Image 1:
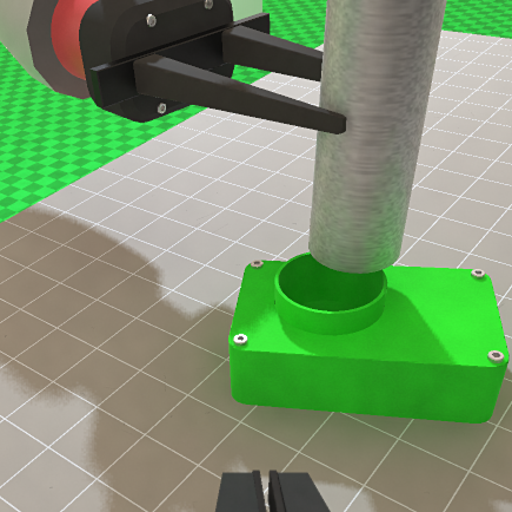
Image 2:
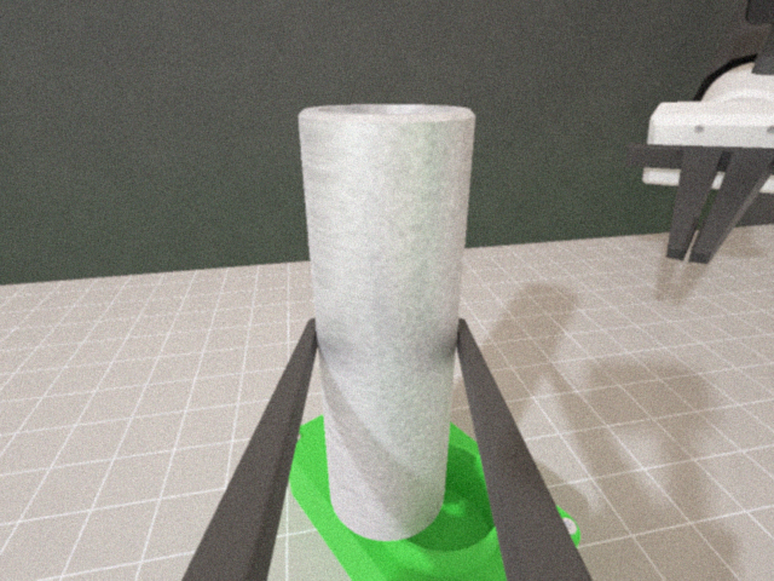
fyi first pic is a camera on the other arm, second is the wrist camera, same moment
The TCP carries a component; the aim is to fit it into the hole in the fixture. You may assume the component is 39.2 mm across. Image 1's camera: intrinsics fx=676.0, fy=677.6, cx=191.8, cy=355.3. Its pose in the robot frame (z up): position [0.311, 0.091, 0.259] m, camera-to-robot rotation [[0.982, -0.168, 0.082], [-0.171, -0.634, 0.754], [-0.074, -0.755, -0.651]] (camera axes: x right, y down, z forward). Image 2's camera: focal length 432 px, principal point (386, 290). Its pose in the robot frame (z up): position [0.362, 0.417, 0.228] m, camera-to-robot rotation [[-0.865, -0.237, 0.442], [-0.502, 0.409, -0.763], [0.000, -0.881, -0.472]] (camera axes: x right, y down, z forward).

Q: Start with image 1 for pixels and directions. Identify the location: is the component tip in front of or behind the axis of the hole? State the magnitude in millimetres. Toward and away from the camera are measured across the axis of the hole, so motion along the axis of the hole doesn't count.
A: behind, 16.7 mm

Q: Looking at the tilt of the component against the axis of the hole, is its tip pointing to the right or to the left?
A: left

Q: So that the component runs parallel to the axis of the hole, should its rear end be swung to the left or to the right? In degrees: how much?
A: left, 2 deg

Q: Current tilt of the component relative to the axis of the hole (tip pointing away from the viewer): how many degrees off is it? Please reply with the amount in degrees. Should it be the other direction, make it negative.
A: +1
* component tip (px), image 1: (353, 247)
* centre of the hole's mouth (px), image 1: (330, 279)
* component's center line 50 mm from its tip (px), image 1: (368, 137)
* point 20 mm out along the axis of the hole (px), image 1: (333, 239)
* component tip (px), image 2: (387, 486)
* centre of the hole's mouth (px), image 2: (438, 490)
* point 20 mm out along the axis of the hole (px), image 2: (441, 451)
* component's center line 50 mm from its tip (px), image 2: (387, 368)
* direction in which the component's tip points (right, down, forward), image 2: [0.00, 0.90, 0.44]
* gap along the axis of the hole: 6.3 mm
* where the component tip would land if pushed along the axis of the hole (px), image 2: (387, 498)
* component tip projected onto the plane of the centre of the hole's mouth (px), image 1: (352, 259)

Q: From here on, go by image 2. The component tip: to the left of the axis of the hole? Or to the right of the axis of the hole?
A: left

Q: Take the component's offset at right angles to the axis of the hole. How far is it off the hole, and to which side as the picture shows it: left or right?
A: 18.2 mm to the left

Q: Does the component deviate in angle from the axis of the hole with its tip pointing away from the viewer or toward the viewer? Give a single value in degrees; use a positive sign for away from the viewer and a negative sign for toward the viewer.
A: -2

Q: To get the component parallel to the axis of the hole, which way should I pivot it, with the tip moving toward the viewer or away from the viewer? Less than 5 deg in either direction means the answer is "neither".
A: neither
